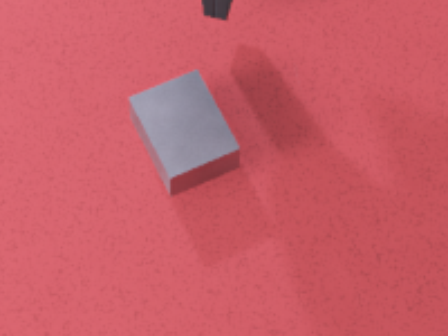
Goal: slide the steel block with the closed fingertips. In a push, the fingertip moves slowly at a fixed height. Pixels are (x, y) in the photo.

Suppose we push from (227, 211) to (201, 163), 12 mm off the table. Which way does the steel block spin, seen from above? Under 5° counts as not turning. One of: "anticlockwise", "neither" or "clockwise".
neither
